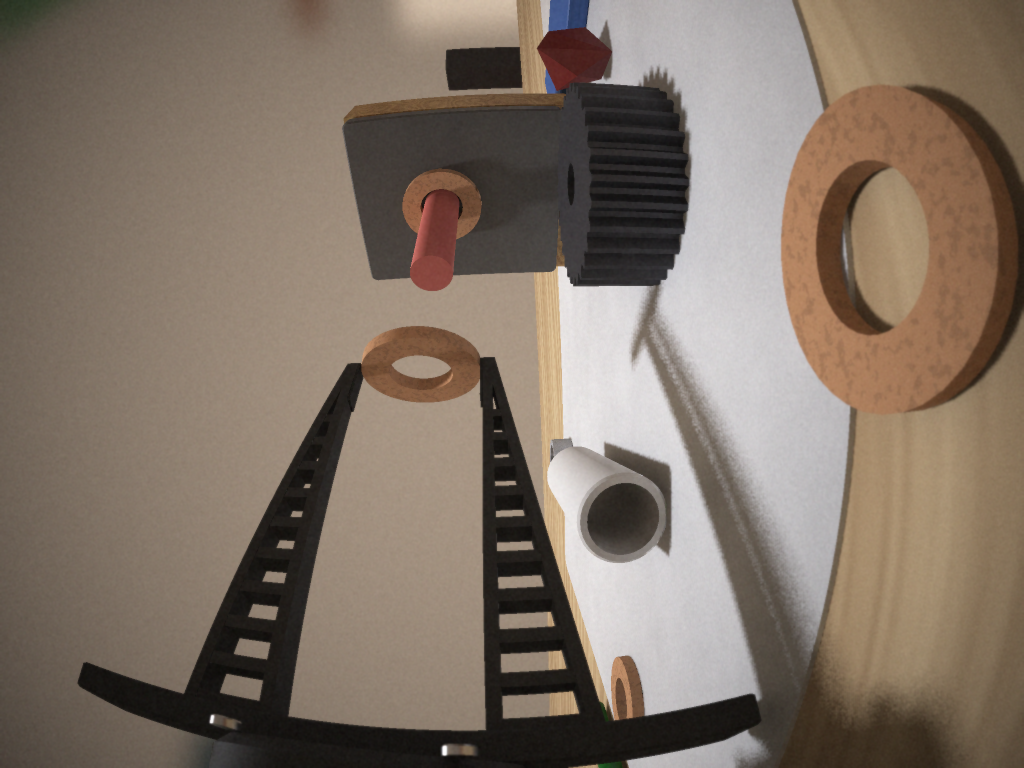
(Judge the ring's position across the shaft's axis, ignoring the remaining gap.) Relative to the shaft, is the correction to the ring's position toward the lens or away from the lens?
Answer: Toward the lens

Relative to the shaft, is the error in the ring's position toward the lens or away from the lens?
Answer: Away from the lens

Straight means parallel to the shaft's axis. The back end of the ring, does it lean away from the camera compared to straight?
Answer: Yes

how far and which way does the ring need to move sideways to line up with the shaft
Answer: 0.6 mm left

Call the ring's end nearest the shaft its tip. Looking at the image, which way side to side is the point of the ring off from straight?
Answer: Left

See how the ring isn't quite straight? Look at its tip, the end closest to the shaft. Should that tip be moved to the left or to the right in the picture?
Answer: Right

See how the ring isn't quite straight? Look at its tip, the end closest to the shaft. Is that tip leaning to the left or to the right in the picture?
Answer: Left
